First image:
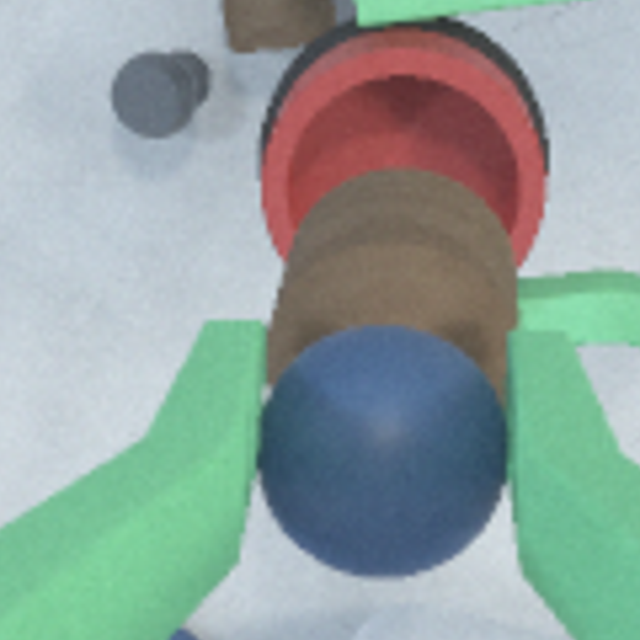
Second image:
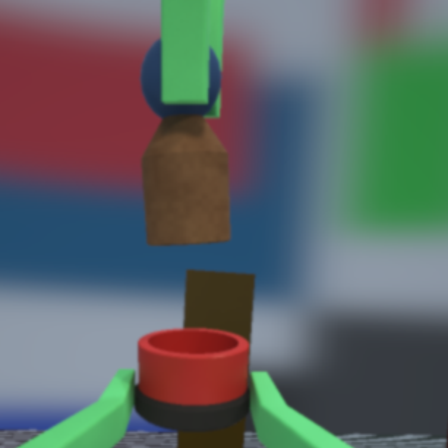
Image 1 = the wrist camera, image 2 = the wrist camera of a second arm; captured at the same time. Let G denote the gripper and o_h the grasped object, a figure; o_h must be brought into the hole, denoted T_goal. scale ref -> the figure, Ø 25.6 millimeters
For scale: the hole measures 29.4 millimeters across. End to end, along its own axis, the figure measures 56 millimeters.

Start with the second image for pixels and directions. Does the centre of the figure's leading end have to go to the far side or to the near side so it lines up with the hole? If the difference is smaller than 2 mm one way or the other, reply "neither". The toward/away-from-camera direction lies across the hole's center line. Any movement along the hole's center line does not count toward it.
neither
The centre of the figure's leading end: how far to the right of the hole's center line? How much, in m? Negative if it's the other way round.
-0.0021
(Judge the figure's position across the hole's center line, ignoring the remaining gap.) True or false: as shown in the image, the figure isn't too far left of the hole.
False
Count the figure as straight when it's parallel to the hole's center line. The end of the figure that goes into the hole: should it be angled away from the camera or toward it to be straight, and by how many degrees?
Away from the camera, 2°
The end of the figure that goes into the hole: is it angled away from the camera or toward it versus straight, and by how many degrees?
Toward the camera, 2°
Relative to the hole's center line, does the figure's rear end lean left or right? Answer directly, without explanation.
Left
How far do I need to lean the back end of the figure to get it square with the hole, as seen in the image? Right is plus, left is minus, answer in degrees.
4°
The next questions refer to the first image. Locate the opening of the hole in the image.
[403, 191]
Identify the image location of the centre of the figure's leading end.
[401, 277]
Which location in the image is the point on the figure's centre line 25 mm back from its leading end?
[392, 365]
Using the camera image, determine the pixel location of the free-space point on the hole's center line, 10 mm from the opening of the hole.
[403, 211]
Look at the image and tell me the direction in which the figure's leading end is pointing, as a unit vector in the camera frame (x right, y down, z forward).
[0.05, -0.39, 0.92]
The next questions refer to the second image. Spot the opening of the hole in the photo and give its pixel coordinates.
[193, 341]
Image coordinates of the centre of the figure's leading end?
[188, 242]
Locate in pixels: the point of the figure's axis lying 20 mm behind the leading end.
[185, 173]
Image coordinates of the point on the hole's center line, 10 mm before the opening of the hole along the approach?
[194, 310]
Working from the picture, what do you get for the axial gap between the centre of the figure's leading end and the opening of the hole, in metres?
0.0309
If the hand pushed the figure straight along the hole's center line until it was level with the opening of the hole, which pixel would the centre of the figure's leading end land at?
[186, 340]
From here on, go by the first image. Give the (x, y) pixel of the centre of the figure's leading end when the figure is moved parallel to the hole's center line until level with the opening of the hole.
[402, 208]
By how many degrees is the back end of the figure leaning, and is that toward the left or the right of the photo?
2°, toward the left.
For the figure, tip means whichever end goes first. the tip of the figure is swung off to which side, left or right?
right
